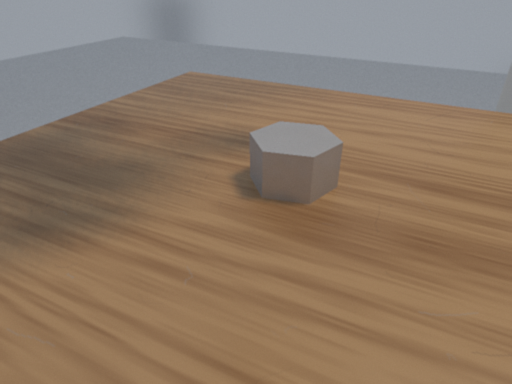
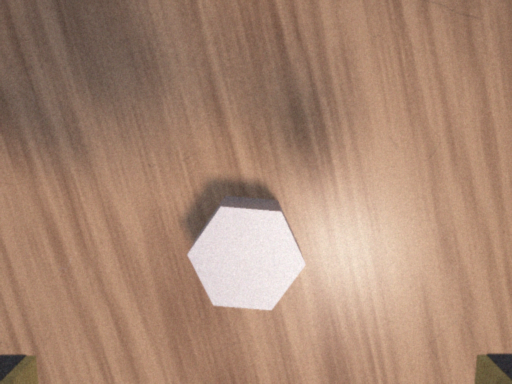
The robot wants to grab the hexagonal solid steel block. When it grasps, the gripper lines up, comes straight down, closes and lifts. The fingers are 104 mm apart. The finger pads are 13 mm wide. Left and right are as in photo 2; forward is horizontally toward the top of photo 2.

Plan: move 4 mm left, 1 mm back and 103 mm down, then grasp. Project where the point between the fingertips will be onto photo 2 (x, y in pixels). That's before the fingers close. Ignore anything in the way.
(248, 254)

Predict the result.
It's held firmly, and lifts cleanly.

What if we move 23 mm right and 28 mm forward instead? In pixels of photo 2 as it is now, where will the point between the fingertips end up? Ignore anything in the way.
(357, 269)

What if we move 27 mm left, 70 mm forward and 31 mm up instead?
(63, 58)
